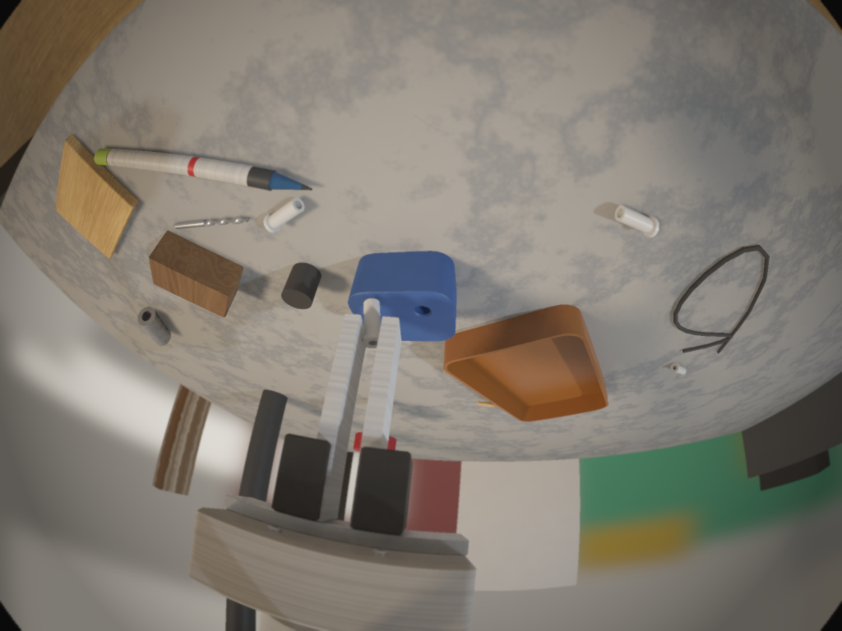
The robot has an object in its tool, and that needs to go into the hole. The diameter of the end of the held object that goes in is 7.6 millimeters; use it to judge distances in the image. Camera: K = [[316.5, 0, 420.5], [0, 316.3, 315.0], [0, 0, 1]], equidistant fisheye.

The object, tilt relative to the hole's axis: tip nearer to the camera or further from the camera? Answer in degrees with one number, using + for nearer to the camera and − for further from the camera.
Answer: -2

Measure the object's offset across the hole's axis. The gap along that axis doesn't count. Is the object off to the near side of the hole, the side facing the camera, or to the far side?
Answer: near

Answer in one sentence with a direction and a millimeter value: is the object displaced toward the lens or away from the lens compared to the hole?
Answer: It is displaced 4.4 mm toward the lens.

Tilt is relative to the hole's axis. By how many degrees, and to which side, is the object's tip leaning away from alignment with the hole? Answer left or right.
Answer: 12 degrees, left

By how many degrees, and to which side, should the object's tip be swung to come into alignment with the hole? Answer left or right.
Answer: 12 degrees, right
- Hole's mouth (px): (422, 311)
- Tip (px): (371, 303)
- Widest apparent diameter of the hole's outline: 16 px
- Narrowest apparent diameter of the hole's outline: 9 px
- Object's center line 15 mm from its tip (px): (372, 329)
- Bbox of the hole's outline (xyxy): [414, 307, 430, 315]
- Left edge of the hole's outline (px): (414, 310)
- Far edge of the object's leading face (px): (371, 307)
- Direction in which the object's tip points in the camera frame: [-0.12, -0.83, 0.55]
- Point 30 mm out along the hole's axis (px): (416, 366)
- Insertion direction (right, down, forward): [0.09, -0.83, 0.55]
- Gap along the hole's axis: 2.9 mm
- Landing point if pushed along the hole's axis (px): (372, 298)
